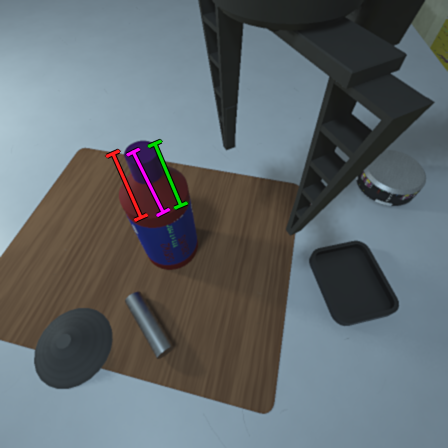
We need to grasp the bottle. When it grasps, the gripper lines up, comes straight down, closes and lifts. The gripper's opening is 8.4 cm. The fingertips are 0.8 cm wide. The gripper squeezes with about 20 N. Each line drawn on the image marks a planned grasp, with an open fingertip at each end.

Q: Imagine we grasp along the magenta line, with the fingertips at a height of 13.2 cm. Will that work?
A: Yes

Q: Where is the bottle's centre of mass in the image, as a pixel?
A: [162, 217]
